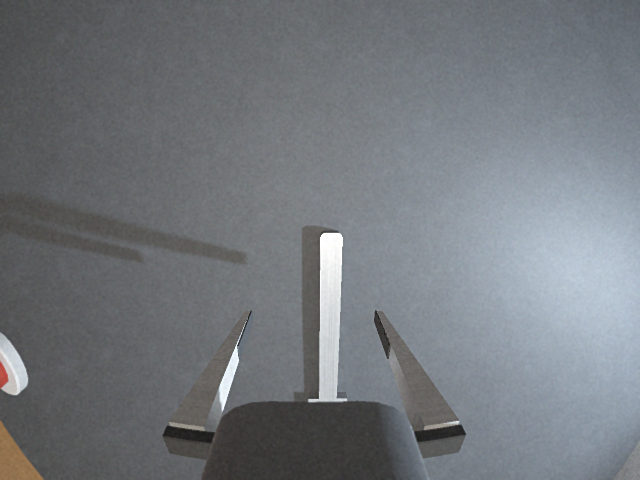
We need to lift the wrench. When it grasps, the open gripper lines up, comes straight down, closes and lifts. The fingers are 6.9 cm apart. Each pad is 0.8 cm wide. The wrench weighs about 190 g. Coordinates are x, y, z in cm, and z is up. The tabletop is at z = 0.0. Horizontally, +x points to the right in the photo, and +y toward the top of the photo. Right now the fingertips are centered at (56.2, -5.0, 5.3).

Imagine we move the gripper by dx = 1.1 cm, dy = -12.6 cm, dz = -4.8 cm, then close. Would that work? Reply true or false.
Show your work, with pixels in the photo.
Open fingertips: (288, 414) and (366, 413)
Their height above the table: 0.5 cm
Way in: clear.
The fingers overlap it by 0.3 cm from their tips.
Width at the pads: 3.1 cm
Once gripped, the pads press on it head-on.
Weight: about 190 g
Center of mass: (328, 352), 6.8 cm horizontally from the middle of where it's gripped
The pads can hold that.
Answer: true
